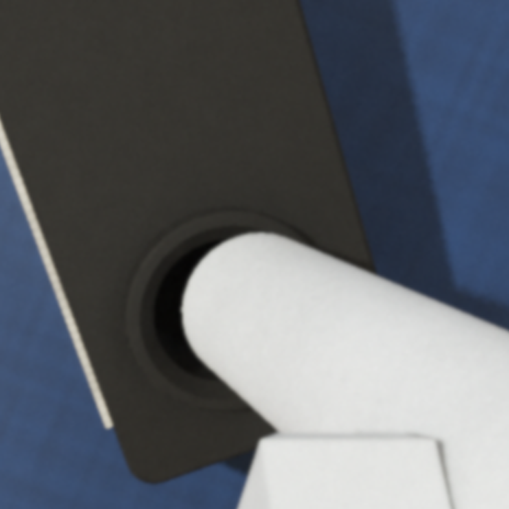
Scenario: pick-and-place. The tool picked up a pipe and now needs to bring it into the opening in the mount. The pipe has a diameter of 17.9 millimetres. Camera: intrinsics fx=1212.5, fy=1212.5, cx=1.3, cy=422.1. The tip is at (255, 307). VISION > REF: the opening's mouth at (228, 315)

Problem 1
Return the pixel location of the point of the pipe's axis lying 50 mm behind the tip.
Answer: (434, 423)
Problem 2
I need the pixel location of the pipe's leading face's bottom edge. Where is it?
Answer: (251, 379)
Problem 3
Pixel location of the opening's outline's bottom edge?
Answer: (224, 385)
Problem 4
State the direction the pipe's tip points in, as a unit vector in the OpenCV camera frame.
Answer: [-0.09, -0.28, 0.96]
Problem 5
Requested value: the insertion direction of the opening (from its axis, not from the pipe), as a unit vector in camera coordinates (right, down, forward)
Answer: [-0.03, -0.32, 0.95]
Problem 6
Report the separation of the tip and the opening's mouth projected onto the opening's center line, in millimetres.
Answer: 6.0 mm
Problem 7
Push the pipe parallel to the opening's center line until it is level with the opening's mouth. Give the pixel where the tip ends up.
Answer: (244, 296)
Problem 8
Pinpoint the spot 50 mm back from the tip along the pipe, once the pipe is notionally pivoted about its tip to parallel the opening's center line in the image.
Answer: (395, 447)
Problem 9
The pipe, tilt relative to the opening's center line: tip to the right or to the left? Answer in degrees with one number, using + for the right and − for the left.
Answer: -4
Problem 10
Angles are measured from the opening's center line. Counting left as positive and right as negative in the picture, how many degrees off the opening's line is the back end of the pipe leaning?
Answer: -4°
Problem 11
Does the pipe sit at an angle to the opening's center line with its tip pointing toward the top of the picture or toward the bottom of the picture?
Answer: down
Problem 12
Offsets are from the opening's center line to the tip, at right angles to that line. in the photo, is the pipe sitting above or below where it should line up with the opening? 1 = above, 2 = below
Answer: 1
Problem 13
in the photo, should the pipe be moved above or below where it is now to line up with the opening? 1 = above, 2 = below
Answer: 2
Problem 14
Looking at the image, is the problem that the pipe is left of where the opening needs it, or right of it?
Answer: It's right of it.
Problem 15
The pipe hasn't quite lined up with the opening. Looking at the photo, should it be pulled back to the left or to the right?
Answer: It should be pulled back to the left.
